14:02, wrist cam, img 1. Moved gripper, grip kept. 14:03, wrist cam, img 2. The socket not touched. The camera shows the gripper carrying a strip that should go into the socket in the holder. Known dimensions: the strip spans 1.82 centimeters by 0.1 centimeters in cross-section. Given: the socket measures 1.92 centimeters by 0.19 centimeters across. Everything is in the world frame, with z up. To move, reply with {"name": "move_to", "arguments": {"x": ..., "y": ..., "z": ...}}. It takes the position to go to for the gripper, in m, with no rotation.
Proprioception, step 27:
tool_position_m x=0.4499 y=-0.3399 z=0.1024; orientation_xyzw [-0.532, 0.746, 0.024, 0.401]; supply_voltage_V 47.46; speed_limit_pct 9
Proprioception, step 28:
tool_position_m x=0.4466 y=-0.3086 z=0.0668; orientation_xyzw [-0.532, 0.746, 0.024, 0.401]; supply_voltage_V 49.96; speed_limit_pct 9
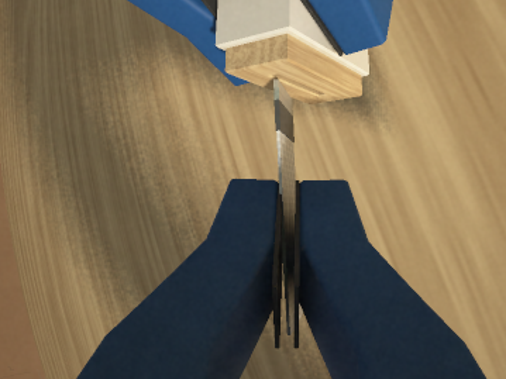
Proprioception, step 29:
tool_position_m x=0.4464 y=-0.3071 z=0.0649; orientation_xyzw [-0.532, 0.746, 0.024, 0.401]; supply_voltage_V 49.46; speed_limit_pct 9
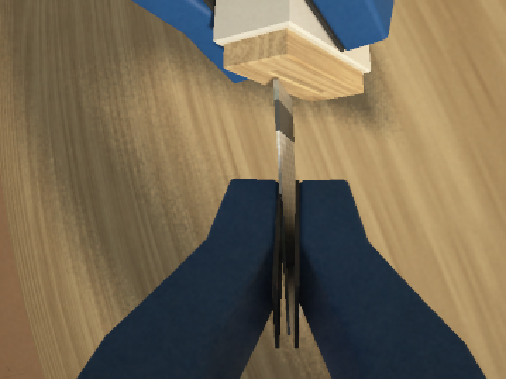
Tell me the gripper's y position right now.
-0.3071
